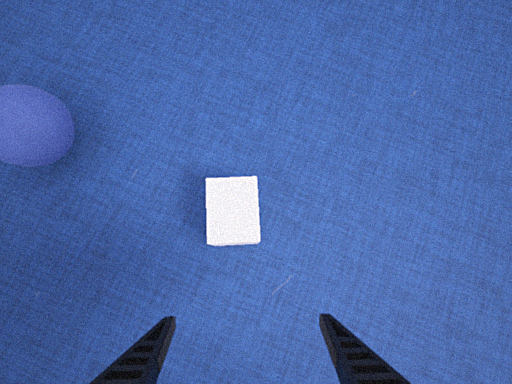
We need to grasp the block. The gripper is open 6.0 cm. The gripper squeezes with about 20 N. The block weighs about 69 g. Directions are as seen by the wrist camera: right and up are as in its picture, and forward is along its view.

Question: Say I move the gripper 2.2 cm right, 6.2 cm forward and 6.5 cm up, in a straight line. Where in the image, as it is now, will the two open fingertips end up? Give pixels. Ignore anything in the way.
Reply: (238, 173) and (333, 173)

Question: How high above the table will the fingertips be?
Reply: 6.7 cm

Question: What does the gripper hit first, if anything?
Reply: Nothing

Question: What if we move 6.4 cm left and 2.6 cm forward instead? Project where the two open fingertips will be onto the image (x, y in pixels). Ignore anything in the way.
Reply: (62, 299) and (182, 297)

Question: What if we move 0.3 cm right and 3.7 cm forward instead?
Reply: (199, 291) and (310, 290)

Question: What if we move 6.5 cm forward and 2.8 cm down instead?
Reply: (203, 320) and (297, 319)

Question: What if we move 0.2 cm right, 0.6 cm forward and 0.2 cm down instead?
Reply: (184, 320) and (320, 317)

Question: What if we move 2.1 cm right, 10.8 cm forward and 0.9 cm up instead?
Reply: (239, 248) and (315, 247)

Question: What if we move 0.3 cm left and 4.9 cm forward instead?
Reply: (193, 284) and (295, 282)

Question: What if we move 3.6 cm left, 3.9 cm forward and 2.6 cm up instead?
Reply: (130, 242) and (239, 241)
